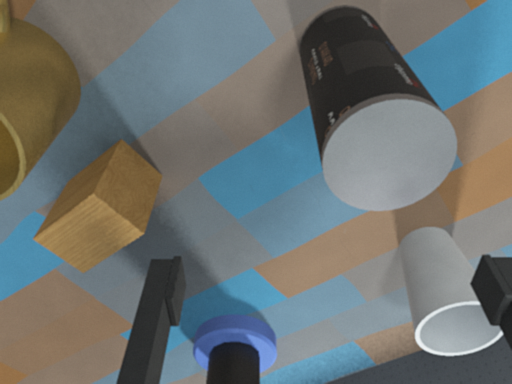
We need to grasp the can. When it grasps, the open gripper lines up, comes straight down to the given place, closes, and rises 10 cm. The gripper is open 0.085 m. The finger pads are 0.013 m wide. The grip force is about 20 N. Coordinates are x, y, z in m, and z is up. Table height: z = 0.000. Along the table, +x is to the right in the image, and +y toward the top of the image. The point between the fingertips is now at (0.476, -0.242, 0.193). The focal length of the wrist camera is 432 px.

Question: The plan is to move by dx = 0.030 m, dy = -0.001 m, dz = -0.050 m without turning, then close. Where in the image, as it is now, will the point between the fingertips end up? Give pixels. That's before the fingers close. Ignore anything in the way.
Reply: (391, 174)

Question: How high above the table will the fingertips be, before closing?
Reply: 0.144 m

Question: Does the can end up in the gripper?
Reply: No.

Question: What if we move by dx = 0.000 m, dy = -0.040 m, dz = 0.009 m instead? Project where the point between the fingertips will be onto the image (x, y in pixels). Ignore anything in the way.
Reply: (319, 372)

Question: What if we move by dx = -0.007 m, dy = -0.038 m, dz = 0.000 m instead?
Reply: (297, 345)
